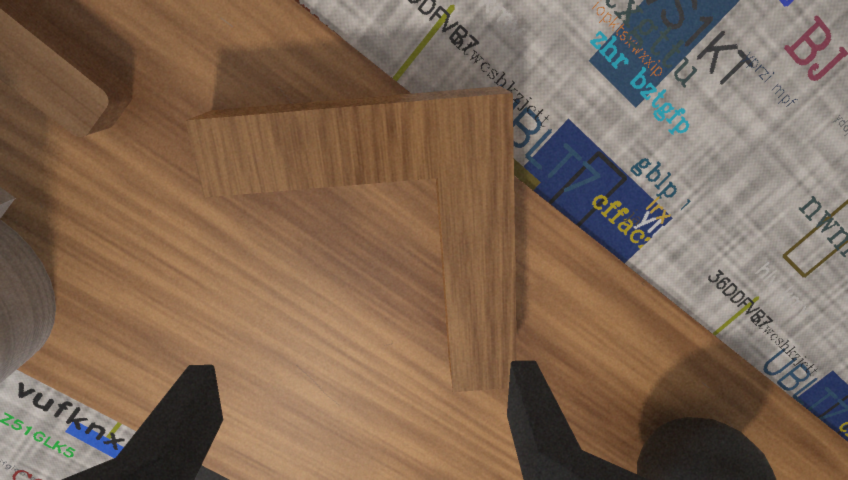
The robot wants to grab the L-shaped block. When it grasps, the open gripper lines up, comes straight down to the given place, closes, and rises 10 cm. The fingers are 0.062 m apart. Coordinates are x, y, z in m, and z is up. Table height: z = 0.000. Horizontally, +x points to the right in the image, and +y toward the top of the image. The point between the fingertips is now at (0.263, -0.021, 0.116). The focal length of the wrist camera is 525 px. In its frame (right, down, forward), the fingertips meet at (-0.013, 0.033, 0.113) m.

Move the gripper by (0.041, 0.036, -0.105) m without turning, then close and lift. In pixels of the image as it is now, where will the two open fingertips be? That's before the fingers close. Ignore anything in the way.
(408, 135) and (572, 135)

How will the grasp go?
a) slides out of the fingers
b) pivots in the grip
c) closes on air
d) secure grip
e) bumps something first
e

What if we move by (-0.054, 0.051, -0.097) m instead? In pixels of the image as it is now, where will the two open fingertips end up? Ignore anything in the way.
(134, 96) and (314, 96)

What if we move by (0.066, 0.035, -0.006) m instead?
(532, 227) and (833, 225)
